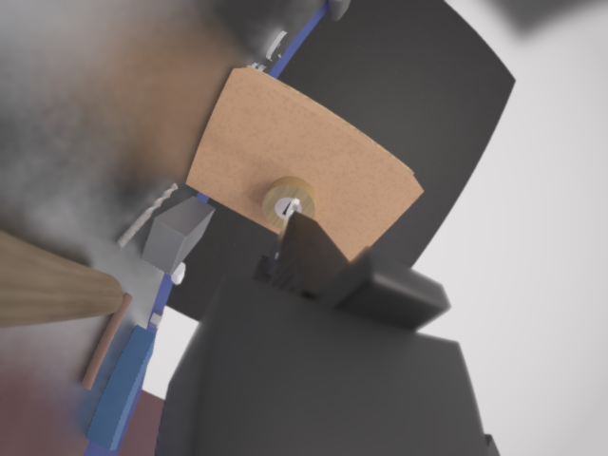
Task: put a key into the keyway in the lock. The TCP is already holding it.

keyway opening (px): (288,209)
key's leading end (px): (294,202)
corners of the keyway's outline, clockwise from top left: (290,201), (294,204), (286,216), (281,213)
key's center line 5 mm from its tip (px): (292,207)
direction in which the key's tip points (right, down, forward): [0.08, -0.59, 0.81]

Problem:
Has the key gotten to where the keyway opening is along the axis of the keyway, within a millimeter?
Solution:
no
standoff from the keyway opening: 4.5 mm
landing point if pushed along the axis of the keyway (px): (295,198)

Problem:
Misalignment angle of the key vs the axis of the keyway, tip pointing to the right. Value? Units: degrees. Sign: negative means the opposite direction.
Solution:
0

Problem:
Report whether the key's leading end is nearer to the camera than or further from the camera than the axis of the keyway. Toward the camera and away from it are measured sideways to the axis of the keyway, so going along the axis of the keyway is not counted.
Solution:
nearer

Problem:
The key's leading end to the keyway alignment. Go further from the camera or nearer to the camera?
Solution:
further

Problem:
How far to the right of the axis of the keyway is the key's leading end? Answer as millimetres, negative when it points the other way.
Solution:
2.1

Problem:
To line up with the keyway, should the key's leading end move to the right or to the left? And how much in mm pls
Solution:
left, 2.1 mm
